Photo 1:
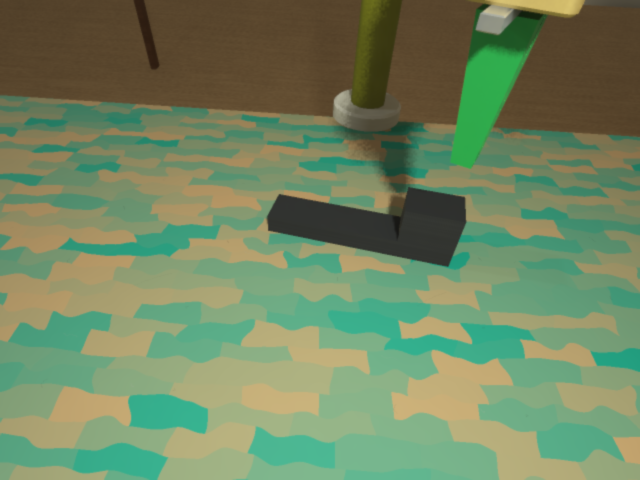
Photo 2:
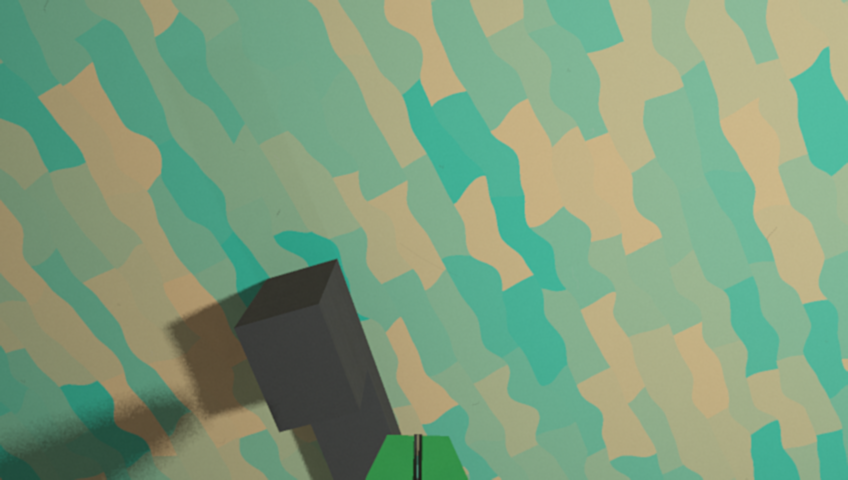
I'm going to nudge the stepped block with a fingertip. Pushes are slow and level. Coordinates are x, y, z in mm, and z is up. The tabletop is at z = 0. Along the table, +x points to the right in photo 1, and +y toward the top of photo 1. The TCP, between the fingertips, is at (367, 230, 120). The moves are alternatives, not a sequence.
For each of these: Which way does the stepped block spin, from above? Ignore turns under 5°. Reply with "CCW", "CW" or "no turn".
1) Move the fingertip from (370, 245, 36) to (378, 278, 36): CCW
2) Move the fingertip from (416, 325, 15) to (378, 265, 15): CW
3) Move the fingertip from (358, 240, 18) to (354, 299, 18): CCW
